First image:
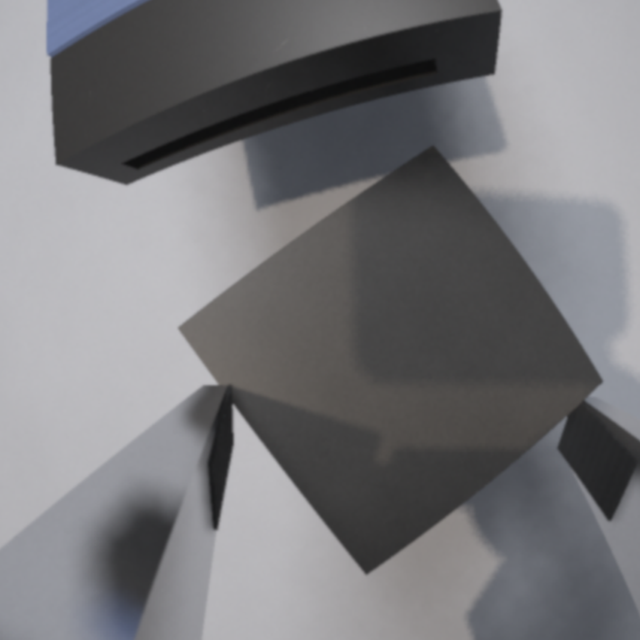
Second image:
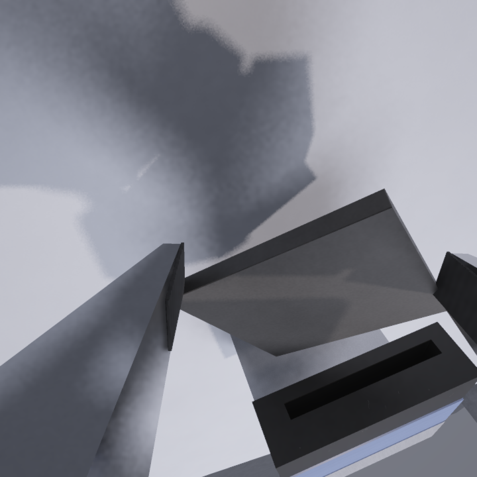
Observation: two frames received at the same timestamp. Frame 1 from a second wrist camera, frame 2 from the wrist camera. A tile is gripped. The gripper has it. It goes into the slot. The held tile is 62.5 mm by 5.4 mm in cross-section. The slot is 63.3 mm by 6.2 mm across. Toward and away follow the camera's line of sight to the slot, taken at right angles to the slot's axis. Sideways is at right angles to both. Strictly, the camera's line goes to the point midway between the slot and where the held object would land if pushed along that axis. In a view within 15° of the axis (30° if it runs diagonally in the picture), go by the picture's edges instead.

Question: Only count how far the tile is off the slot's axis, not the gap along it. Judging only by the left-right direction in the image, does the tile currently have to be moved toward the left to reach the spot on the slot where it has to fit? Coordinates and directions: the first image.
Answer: Yes
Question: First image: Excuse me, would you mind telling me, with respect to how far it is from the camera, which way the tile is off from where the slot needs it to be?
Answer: Too far from the camera
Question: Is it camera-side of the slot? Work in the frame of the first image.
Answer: No.
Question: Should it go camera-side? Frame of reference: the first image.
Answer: Yes.
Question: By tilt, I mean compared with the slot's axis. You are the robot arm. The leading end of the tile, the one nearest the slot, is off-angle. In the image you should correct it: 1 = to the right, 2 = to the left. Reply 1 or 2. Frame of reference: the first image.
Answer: 1
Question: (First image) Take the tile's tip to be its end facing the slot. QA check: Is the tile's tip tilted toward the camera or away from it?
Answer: The tip is tilted 3.7° away from the camera.
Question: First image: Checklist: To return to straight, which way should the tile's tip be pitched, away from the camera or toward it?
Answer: The tip should be pitched 3.7° toward the camera.
